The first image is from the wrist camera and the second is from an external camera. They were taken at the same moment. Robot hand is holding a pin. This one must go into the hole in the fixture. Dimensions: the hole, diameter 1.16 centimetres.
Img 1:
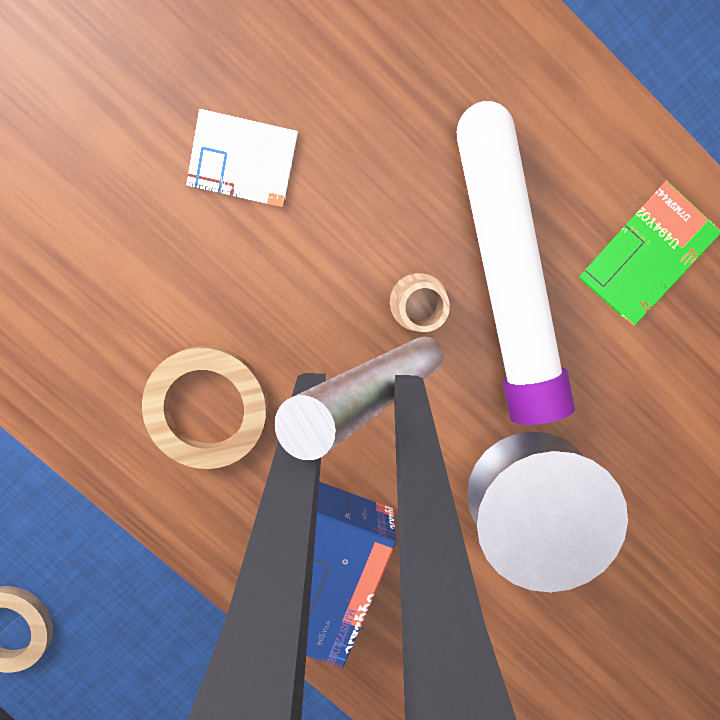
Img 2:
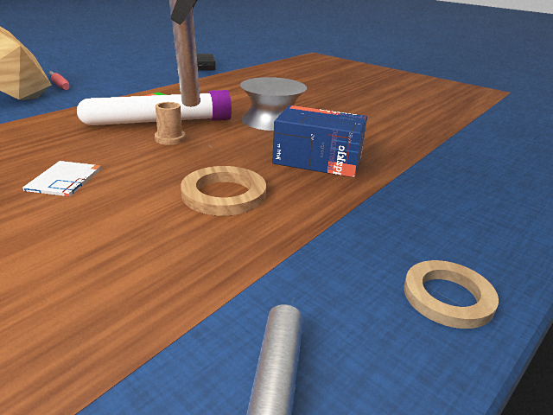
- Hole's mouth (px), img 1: (424, 307)
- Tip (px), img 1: (425, 355)
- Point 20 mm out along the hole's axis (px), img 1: (431, 313)
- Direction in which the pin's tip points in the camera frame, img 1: [0.35, -0.15, 0.92]
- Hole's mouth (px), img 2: (167, 105)
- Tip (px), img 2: (191, 101)
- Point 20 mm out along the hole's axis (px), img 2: (165, 72)
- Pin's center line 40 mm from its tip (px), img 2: (184, 40)
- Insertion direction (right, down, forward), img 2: [-0.05, 0.86, 0.50]
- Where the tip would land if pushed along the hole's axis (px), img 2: (191, 106)
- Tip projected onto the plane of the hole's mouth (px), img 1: (424, 353)

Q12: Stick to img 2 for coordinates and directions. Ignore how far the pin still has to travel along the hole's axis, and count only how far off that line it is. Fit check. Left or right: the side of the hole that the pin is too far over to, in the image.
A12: Right

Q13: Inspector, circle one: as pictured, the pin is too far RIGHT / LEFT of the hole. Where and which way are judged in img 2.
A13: Right

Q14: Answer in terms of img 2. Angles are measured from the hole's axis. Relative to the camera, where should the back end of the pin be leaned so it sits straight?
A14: Away from the camera

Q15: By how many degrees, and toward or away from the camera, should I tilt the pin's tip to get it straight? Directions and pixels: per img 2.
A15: 19.3 degrees, toward the camera.

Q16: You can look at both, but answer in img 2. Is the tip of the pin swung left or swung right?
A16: It's swung right.

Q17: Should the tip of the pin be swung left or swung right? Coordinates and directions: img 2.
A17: It should be swung left.

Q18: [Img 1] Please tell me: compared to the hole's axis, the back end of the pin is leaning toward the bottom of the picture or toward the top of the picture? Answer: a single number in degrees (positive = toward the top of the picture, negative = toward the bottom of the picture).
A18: 0.5
